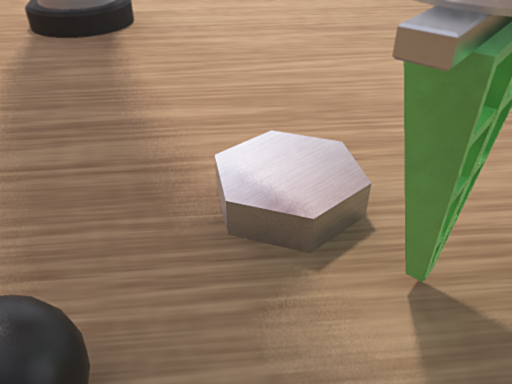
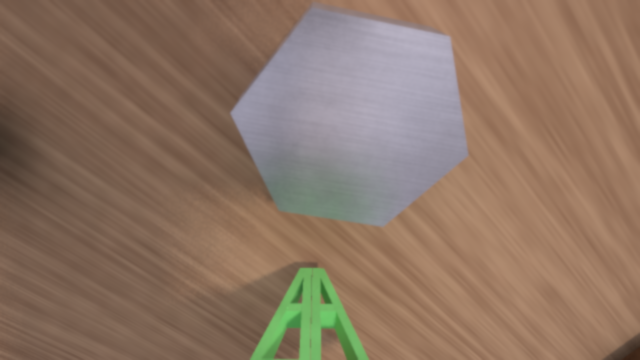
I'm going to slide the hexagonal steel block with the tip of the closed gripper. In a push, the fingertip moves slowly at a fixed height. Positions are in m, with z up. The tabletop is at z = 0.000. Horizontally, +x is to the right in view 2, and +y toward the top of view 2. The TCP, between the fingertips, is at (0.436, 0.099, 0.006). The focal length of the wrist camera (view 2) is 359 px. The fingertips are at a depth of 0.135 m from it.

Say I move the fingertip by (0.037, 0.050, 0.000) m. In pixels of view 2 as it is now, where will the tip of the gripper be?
(430, 154)

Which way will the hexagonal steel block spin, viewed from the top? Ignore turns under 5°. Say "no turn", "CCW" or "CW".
CCW
